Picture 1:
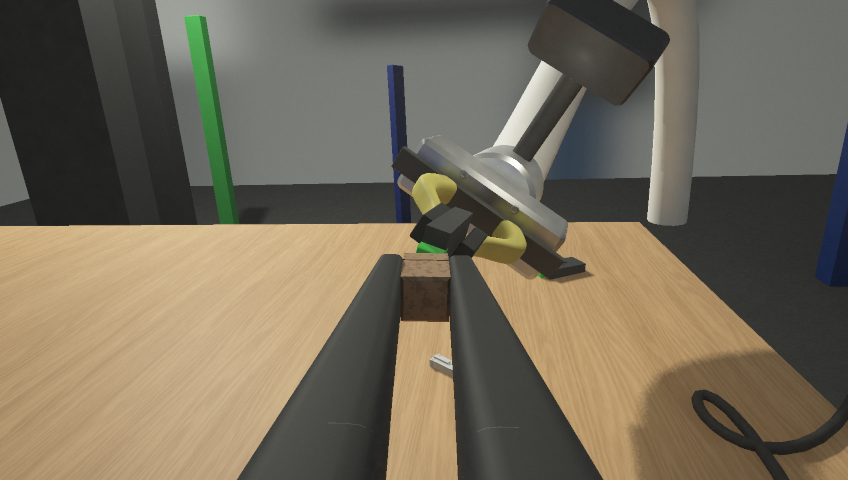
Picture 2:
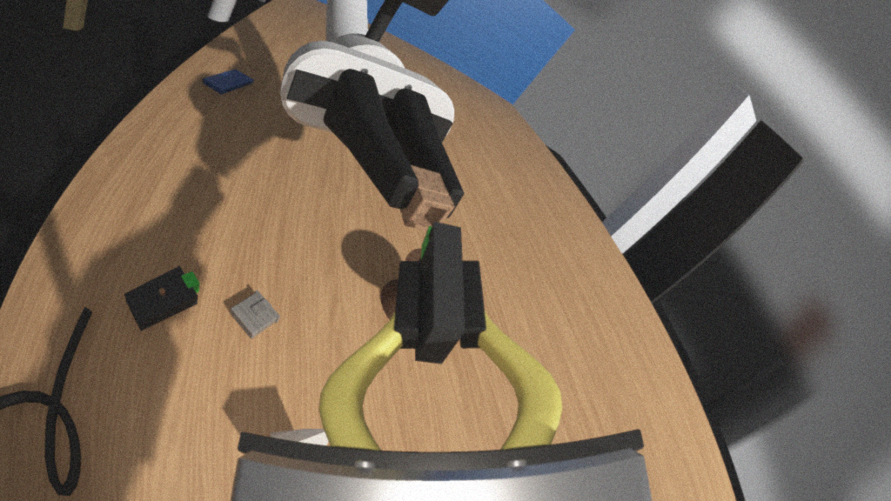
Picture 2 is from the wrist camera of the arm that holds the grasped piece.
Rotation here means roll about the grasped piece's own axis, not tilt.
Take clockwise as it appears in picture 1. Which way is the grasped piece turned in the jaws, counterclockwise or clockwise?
Counterclockwise
